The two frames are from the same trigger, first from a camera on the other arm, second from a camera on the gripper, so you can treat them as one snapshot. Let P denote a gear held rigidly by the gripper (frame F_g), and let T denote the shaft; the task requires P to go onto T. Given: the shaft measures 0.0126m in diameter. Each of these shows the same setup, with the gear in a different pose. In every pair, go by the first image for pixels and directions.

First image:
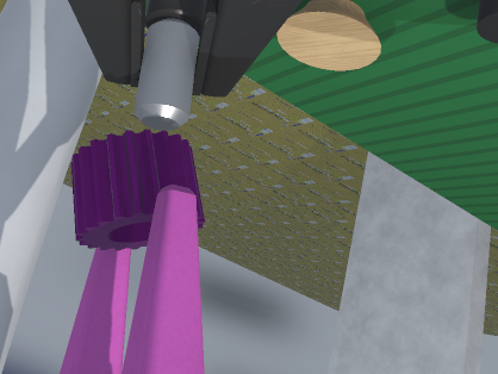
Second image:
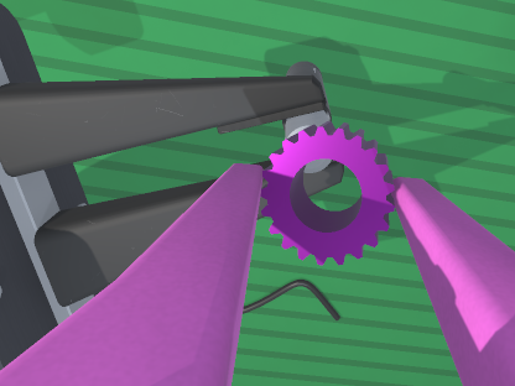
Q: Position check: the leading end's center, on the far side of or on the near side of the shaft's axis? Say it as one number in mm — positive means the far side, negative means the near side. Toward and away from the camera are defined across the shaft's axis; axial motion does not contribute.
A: 4
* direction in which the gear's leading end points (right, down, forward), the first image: [-0.14, -0.86, 0.50]

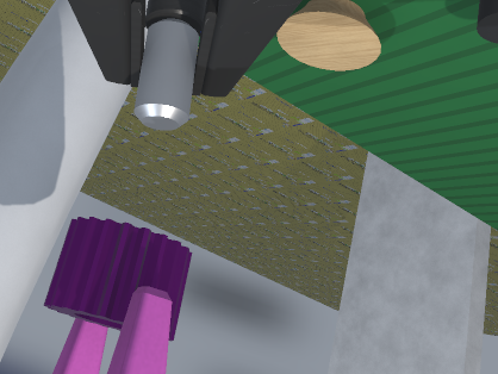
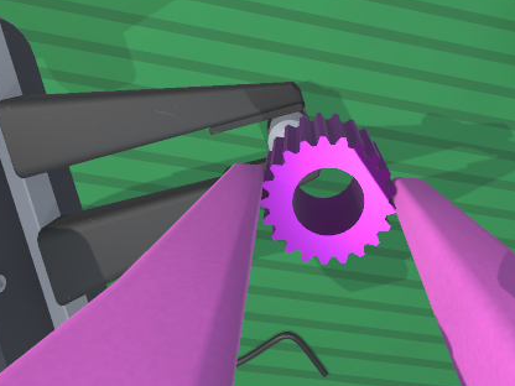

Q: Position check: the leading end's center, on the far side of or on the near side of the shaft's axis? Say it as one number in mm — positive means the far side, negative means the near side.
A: 7
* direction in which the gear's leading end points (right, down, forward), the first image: [0.24, -0.85, 0.46]

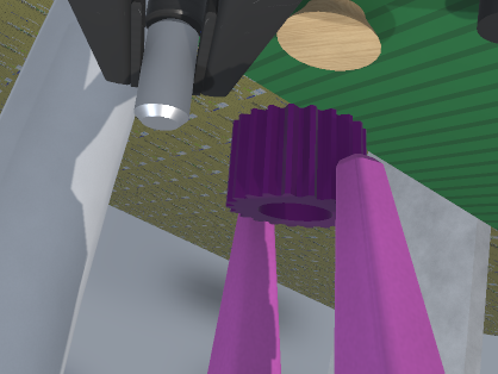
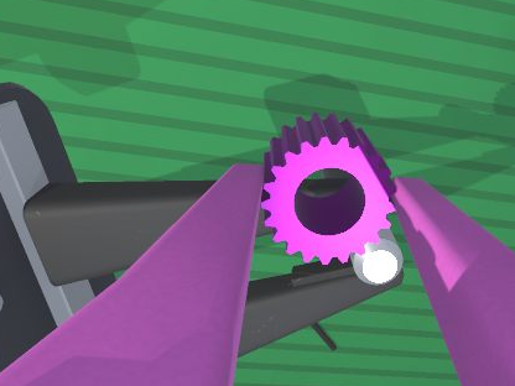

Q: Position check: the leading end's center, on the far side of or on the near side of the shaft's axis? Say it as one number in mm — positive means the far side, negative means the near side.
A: -4
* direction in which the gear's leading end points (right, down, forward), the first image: [0.13, -0.90, 0.42]

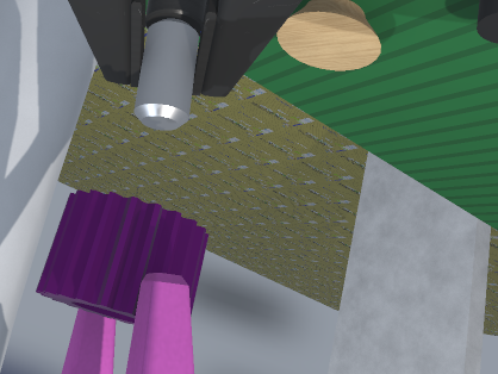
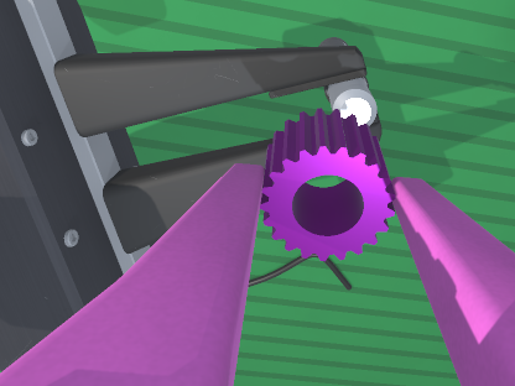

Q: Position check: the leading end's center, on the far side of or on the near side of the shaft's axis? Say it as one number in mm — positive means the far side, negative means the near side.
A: -11
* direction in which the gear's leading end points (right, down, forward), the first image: [0.25, -0.86, 0.45]

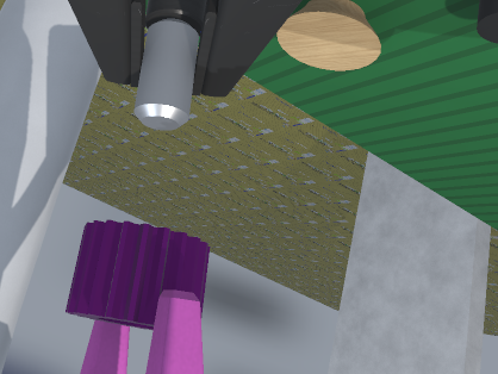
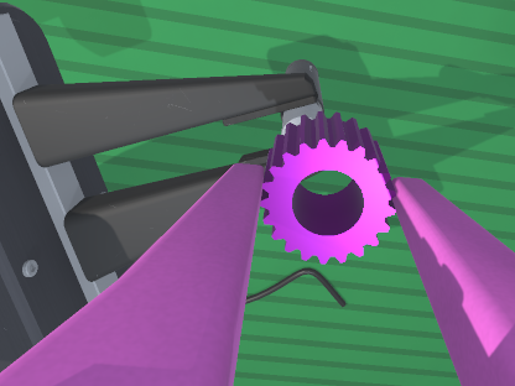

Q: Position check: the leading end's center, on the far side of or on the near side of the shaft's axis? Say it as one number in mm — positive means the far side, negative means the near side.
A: 5
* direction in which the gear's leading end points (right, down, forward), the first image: [0.16, -0.88, 0.44]
